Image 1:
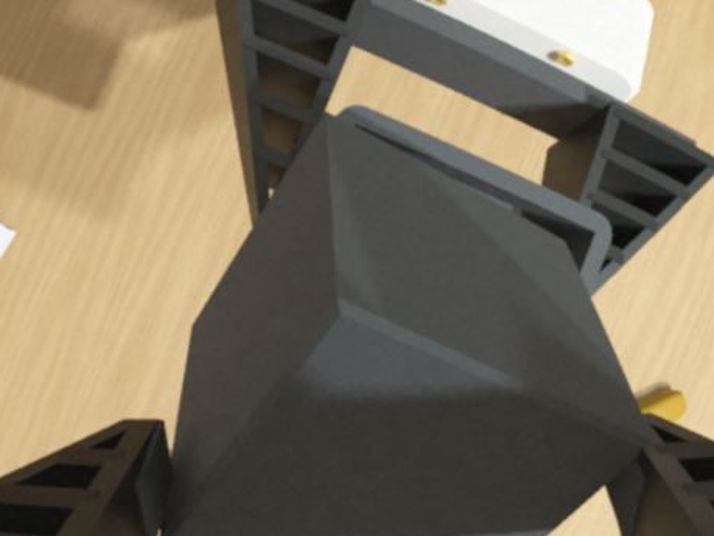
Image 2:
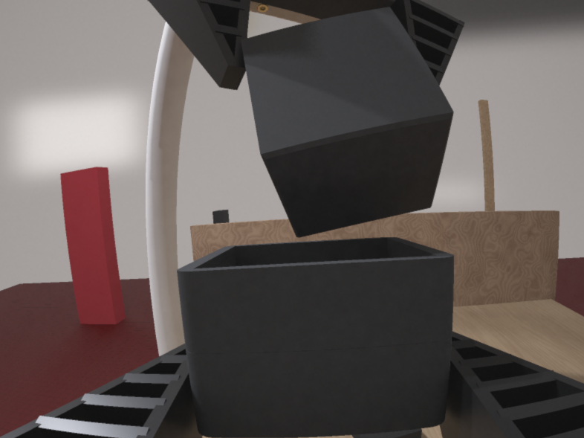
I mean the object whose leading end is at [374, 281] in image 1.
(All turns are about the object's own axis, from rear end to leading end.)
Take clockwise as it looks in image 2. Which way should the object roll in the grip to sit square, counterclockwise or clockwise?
Clockwise

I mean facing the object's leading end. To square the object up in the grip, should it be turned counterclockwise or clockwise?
Clockwise

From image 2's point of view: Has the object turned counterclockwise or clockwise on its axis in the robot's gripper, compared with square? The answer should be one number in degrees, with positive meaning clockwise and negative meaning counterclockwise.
-33

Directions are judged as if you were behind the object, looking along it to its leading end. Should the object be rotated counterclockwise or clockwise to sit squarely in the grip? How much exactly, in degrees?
Counterclockwise, 33°
